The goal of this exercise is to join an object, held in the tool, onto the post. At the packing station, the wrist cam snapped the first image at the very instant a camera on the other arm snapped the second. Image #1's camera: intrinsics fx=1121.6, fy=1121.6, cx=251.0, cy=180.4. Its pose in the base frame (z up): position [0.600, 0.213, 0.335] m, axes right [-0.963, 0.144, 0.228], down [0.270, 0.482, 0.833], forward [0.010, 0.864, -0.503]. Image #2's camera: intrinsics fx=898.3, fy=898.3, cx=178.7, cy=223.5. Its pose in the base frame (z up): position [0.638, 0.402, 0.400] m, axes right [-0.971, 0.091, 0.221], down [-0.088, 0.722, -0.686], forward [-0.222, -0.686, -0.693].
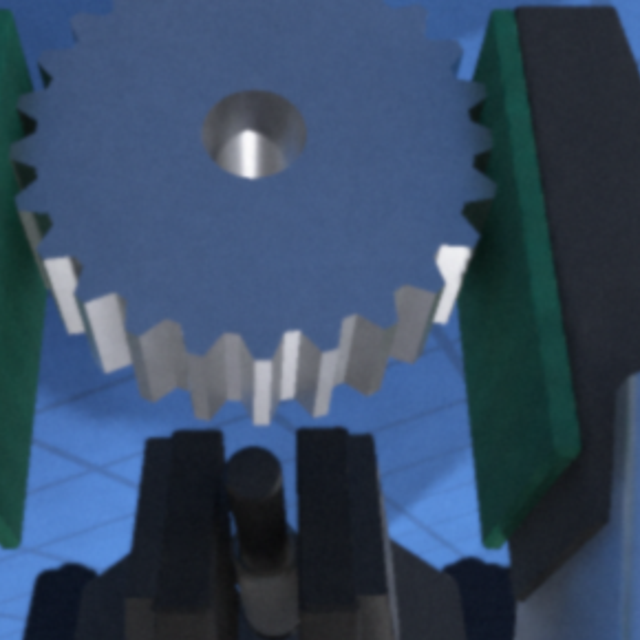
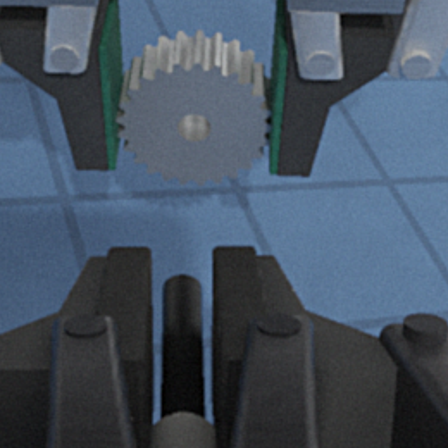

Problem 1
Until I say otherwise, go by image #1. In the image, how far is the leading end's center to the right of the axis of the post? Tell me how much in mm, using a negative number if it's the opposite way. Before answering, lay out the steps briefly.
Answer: Leading end at [253, 216], post at [252, 472]
Gap along the axis ≈ 42.3 mm
Pushed straight on, it lands at [277, 449]
Its miss has a component of 27.6 px right
Scale that way ≈ 10.35 px/mm
Offset = 27.6 / 10.35 = 2.7 mm
Answer: 2.7

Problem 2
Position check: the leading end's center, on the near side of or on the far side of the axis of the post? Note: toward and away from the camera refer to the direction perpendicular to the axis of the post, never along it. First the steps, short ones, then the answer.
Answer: Image #1: leading end at [253, 216], post at [252, 472]
Image #2: leading end at [194, 128], post at [182, 286]
Let g be the gap along the axis, d the offset away from image #1's camera, and s the offset to the right in image #1
s ≈ 2.7 mm
In image #1 it looks 16.1 mm out along the axis: 0.34 g + 0.94 d - 0.03 s = 16.1
In image #2 it looks 28.6 mm out along the axis: 0.71 g - 0.7 d - 0.08 s = 28.6
Solving: g = 42.4 mm, d = 1.9 mm
Answer: far side

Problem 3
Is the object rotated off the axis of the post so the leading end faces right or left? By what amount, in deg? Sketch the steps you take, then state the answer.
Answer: Leading end at [253, 216]
10 mm back along its center line: [254, 132]
If it were straight, that would be at [244, 125]
The difference has a component of 8.5 px right
At about 17.1 px/mm, that's 8.5 / 17.1 = 0.5 mm
Its tail end leans asin(0.5 / 10) = 3° that way, so its leading end points left
Answer: left, 3 degrees

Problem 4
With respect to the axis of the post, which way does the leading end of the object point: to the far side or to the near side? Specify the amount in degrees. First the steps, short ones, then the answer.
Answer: Leading end at [253, 216]
10 mm back along its center line: [254, 132]
If it were straight, that would be at [244, 125]
The difference has a component of 8.1 px to the near side
At about 13.71 px/mm, that's 8.1 / 13.71 = 0.6 mm
Its tail end leans asin(0.6 / 10) = 3° that way, so its leading end points to the far side
Answer: far side, 3 degrees
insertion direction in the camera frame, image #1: [0.06, 0.56, 0.83]
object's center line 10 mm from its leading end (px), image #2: [196, 95]
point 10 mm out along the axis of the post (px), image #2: [181, 239]
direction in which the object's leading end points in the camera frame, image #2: [-0.05, 0.70, -0.71]
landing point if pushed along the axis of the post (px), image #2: [198, 297]

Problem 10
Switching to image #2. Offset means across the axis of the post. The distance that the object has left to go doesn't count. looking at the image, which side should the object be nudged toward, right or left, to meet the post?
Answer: left

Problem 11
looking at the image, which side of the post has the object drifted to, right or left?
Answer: right
